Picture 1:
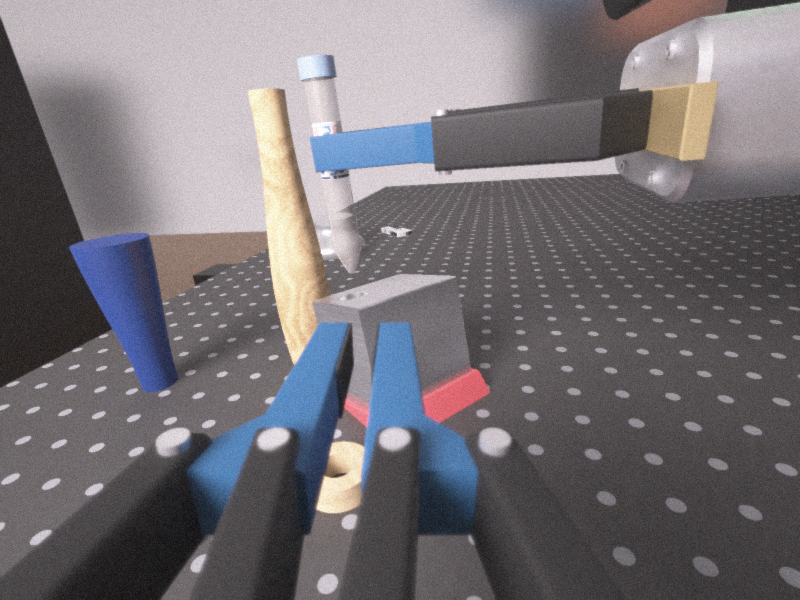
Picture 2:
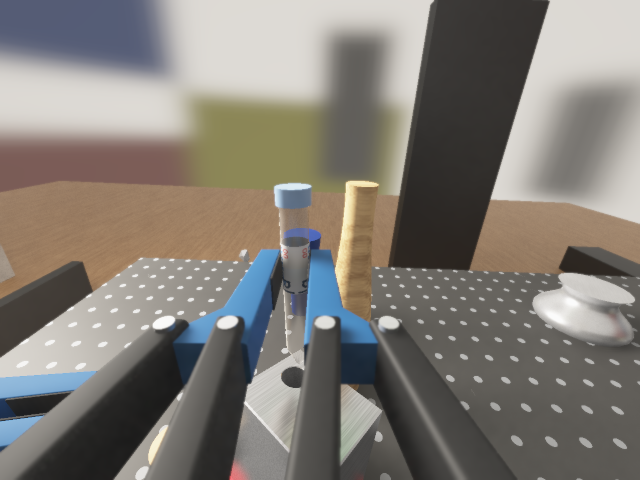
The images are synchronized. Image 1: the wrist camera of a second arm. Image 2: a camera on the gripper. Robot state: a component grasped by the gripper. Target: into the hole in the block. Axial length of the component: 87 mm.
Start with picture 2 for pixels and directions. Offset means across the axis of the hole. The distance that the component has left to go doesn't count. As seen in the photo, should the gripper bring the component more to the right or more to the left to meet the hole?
It should bring it more to the left.

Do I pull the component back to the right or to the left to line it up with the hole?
left

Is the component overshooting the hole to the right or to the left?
right

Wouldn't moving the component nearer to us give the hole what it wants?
No

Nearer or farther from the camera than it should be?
nearer

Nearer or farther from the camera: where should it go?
farther

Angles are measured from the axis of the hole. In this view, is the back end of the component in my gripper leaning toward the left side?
Yes

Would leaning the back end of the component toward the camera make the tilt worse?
Yes

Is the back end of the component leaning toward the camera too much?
Yes

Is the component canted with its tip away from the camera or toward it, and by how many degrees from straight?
Tip away from the camera, 7°
